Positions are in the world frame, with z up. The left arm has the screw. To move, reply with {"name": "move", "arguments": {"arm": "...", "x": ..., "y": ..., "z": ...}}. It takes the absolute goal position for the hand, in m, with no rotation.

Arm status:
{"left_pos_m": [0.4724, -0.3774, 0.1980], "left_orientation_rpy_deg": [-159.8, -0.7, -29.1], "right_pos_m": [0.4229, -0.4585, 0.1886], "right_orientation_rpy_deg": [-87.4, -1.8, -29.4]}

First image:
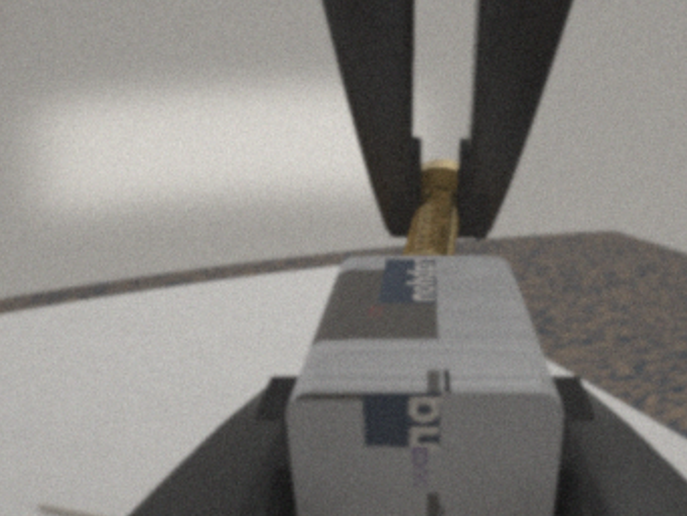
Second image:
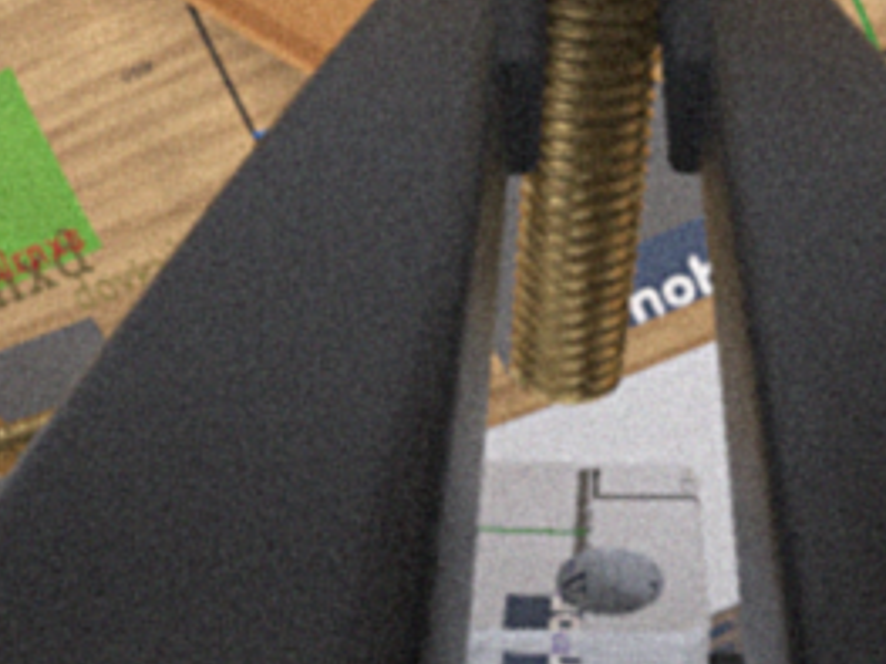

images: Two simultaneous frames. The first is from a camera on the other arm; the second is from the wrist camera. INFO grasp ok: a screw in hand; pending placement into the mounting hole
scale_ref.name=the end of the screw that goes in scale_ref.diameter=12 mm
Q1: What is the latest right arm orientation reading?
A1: [-87.4, -1.8, -29.4]
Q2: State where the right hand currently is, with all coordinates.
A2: [0.4229, -0.4585, 0.1886]
